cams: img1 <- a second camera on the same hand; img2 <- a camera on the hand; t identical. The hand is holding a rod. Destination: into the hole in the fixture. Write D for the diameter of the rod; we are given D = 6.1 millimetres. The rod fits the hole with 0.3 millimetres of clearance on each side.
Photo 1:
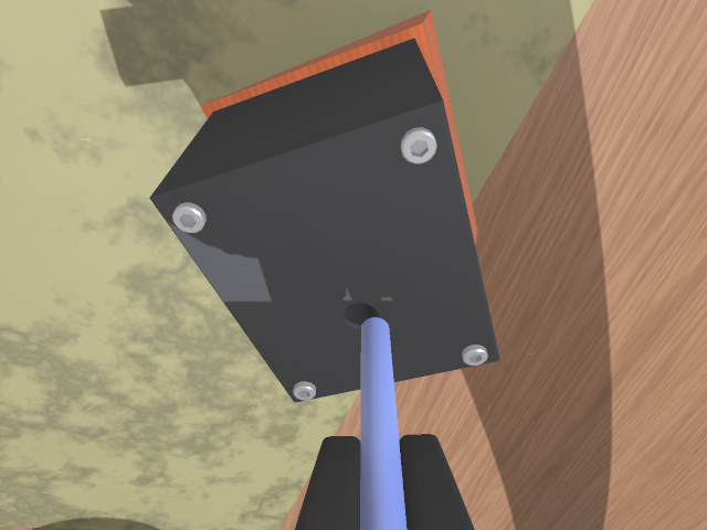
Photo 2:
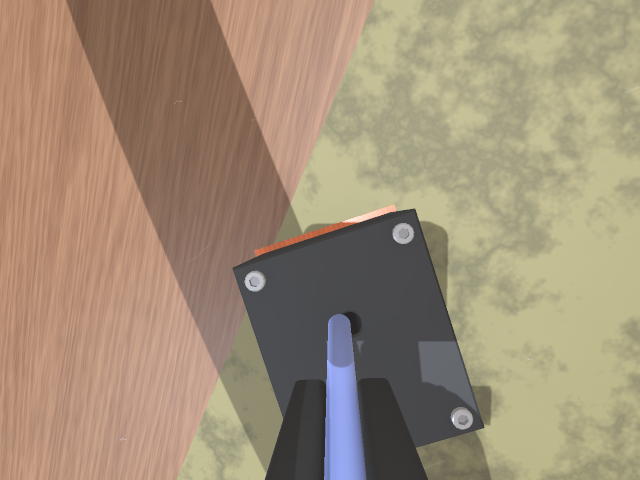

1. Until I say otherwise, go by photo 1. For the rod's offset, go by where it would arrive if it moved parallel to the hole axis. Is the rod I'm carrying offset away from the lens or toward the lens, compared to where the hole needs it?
It's offset away from the lens.
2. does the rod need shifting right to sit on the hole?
no
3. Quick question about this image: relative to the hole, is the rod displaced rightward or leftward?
It's displaced rightward.
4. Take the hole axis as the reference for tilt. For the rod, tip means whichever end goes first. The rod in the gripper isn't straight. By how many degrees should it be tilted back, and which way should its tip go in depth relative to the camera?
10°, tip toward the camera
